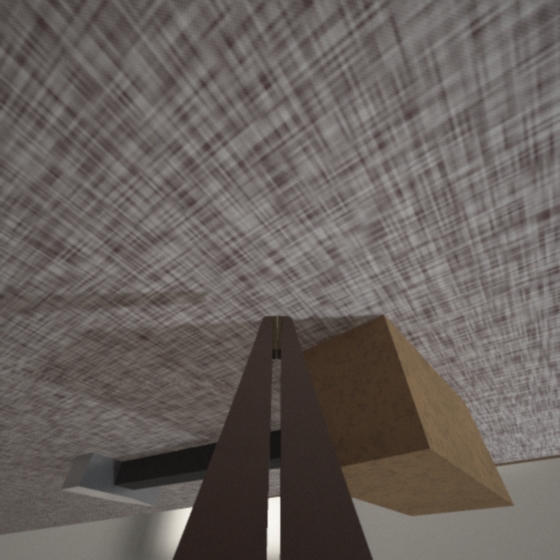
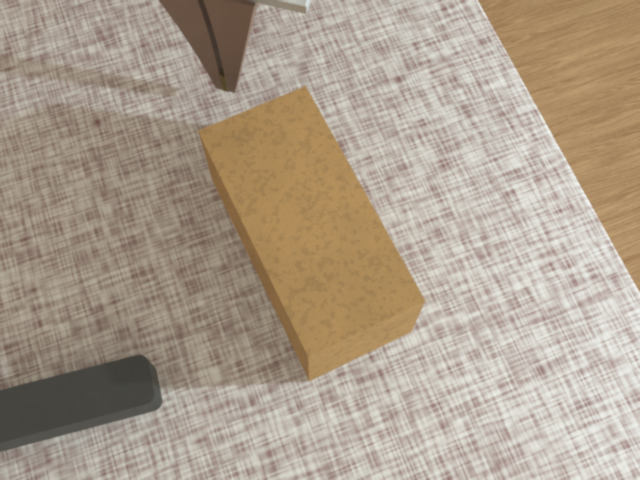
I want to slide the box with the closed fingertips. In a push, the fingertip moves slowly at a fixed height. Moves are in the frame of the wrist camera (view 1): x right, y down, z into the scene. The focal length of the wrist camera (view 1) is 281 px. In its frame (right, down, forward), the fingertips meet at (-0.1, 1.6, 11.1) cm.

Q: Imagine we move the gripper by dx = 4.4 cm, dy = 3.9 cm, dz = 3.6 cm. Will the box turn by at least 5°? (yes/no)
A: no

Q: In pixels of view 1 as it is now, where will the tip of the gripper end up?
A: (362, 385)

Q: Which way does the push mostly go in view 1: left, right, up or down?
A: right

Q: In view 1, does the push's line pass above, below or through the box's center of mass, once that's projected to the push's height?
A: Through it
